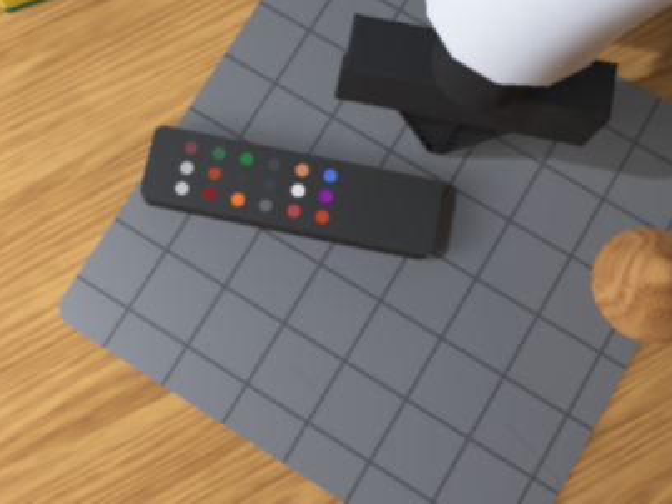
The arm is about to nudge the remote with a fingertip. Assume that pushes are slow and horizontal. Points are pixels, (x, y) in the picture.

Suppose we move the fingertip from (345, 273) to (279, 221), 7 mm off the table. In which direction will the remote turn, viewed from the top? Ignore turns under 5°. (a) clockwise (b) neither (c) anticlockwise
b
